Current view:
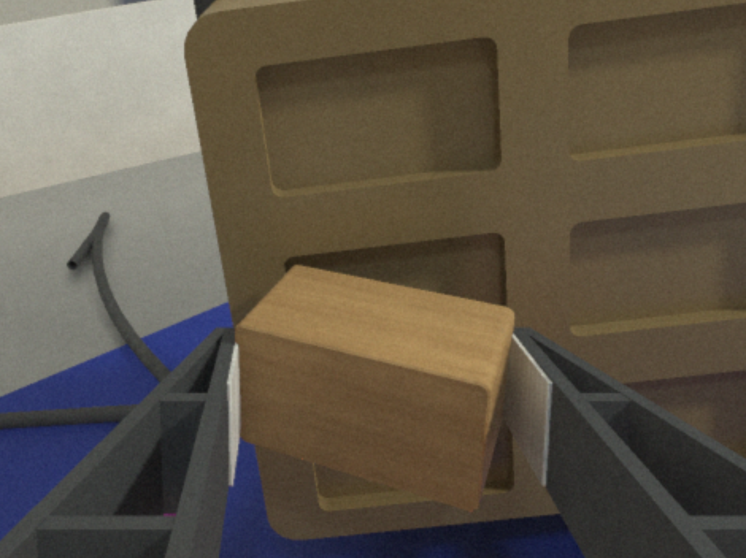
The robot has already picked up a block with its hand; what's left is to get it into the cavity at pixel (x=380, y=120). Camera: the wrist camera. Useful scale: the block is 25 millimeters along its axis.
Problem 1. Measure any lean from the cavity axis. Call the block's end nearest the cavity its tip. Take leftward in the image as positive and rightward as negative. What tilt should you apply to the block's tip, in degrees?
23°

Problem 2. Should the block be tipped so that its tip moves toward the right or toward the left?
Its tip should move toward the left.

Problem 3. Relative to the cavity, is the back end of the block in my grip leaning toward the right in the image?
No

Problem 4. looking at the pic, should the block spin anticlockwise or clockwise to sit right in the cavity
anticlockwise

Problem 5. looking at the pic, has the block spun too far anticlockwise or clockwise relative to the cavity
clockwise

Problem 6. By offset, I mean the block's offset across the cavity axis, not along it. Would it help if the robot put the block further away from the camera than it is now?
No

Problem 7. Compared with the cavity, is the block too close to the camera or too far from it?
Too far
